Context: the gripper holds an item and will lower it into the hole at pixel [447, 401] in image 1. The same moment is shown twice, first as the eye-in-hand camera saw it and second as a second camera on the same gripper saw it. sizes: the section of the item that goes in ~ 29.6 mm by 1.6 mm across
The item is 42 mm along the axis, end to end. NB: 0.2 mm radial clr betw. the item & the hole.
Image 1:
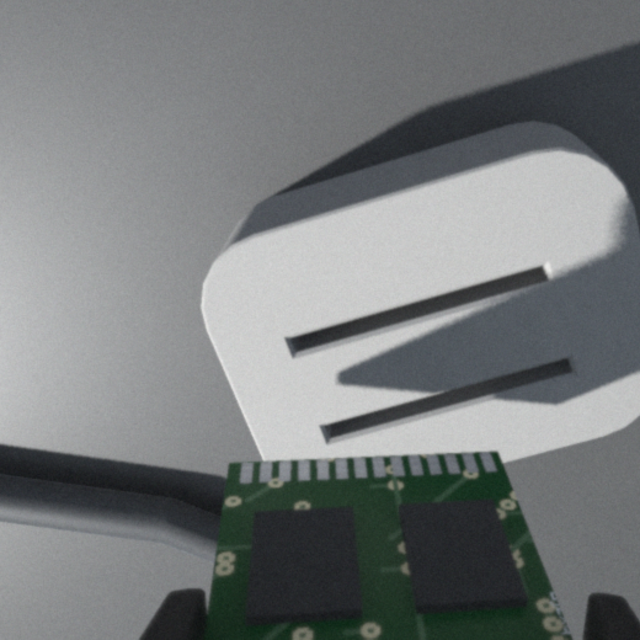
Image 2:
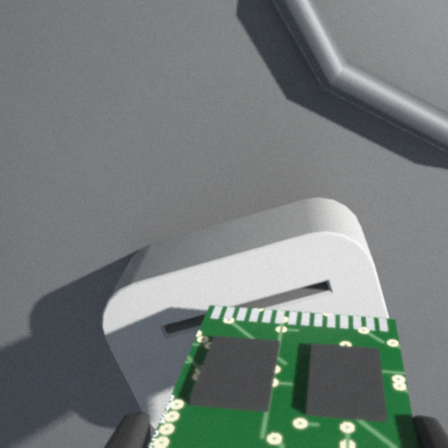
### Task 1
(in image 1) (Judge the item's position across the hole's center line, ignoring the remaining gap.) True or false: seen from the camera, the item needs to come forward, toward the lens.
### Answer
True
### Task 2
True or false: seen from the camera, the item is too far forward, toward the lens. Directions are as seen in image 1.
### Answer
False
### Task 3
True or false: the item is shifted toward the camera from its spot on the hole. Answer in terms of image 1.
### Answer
False
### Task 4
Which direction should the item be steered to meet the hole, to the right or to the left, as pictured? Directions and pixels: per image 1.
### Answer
It should be steered to the right.
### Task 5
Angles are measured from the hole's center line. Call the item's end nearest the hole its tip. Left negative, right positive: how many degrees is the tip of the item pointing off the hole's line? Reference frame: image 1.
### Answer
-6°
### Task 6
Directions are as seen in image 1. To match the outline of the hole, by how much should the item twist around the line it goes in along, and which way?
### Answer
Anticlockwise, 19°.
